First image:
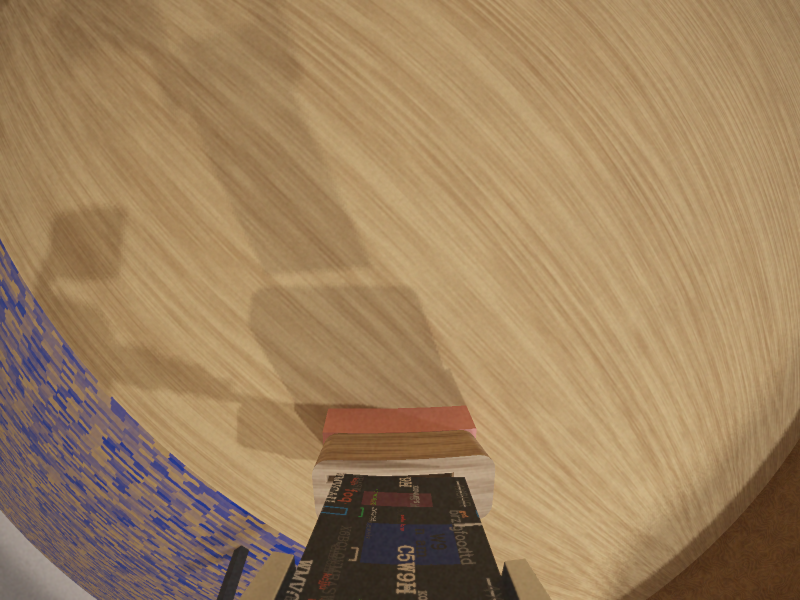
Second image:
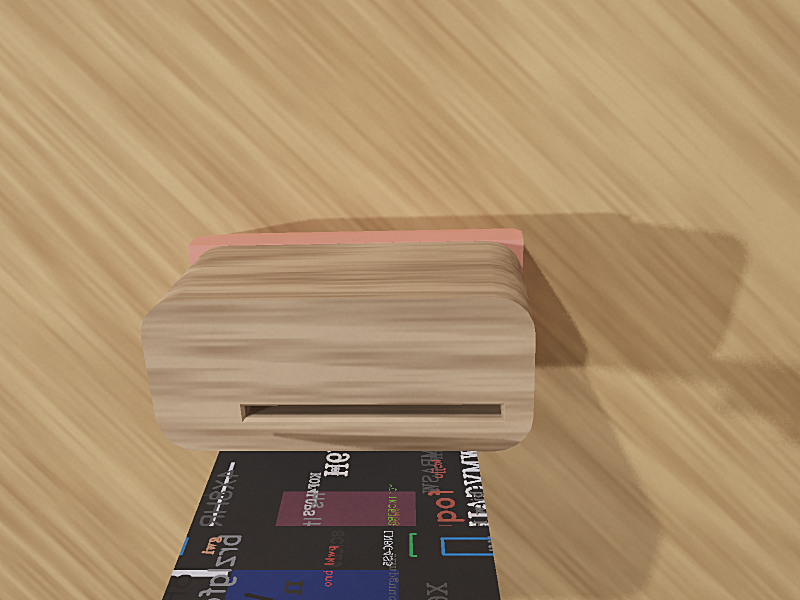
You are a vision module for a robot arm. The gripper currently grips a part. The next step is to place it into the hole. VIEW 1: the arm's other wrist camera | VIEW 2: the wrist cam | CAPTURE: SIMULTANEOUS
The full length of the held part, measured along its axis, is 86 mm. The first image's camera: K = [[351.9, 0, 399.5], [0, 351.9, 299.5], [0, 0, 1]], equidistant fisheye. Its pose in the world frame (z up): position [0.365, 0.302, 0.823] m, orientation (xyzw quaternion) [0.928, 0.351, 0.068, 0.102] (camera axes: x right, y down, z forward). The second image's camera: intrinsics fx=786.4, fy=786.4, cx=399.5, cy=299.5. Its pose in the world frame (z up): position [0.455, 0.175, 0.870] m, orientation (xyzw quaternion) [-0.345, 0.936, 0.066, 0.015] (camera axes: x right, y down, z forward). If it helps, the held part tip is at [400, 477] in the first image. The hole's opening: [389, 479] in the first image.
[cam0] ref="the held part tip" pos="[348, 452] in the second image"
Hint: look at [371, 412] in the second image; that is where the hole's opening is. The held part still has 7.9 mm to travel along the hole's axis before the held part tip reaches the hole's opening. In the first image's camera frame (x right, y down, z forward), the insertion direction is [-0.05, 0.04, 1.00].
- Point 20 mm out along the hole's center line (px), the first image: [391, 501]
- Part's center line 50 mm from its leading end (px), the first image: [399, 549]
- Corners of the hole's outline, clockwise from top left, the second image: [243, 406], [501, 406], [501, 419], [245, 419]
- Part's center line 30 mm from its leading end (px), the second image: [337, 547]
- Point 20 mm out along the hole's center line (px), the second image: [361, 465]
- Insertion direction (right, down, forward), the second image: [0.07, -0.38, 0.92]
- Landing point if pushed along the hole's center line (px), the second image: [352, 432]
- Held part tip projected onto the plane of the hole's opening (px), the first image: [399, 469]

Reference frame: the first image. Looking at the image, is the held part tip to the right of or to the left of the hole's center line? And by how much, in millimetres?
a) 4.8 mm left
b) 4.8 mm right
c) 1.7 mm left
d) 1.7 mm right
b

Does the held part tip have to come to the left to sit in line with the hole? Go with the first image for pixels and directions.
Yes

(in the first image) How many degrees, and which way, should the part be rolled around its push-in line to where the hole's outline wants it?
2° counterclockwise.

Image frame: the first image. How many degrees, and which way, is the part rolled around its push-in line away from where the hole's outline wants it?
2° clockwise.

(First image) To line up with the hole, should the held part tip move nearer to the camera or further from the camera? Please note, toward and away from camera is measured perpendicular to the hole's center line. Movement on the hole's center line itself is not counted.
Further

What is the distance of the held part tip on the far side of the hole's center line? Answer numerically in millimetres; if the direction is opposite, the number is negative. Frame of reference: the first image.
-4.6

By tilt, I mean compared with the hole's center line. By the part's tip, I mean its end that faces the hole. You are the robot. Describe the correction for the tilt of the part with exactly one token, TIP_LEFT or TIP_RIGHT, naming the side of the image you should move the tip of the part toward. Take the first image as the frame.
TIP_LEFT

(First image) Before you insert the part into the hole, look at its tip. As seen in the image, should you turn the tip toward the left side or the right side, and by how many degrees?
The left side, 4 degrees

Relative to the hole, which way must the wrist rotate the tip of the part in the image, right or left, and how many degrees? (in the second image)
Right, 4 degrees

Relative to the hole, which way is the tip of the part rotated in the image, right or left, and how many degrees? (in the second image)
Left, 4 degrees
